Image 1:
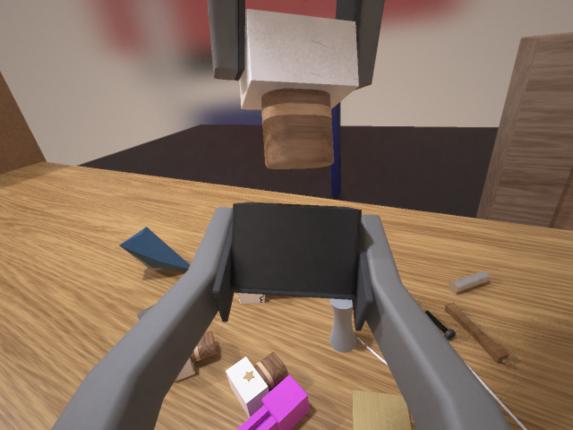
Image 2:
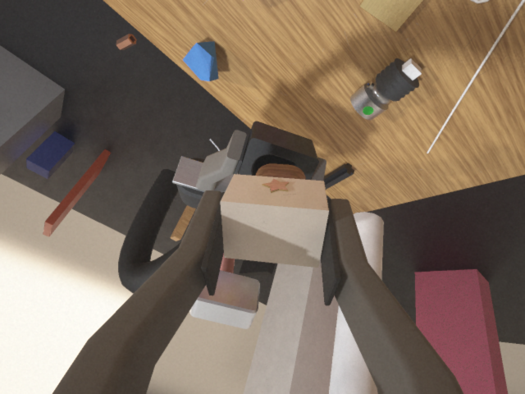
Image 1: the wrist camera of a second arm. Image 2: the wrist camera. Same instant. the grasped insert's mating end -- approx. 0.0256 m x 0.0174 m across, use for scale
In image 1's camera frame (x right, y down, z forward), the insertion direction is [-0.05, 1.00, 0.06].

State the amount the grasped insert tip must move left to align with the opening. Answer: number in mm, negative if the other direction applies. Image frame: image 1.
0.3

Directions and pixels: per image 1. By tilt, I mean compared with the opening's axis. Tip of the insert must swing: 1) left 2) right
1

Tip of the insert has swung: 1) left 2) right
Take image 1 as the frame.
2

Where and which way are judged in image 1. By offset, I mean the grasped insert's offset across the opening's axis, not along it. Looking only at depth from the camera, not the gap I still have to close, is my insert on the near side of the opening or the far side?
It's on the far side.

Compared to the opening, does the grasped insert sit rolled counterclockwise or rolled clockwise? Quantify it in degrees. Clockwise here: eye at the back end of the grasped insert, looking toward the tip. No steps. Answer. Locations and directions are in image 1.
18 degrees counterclockwise

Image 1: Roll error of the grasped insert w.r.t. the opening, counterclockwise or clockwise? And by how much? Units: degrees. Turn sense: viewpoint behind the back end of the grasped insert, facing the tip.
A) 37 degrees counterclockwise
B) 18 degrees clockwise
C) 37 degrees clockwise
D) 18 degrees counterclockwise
D
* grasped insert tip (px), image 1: [299, 165]
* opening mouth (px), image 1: [297, 205]
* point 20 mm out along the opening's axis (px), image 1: [300, 148]
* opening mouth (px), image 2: [276, 172]
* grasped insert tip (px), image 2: [280, 179]
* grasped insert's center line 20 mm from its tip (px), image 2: [277, 199]
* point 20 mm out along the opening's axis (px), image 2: [276, 192]
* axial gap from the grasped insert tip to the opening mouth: 14.5 mm
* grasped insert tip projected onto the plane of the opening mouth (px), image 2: [279, 165]
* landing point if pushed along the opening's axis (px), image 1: [297, 205]

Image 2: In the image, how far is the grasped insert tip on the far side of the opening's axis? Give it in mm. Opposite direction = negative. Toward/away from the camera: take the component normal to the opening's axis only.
-4.5

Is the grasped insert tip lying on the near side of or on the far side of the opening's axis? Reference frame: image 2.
near side

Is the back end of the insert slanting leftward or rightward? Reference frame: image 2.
It slants leftward.

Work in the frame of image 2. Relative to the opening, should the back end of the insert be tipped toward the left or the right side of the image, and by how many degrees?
Toward the right side, 5 degrees
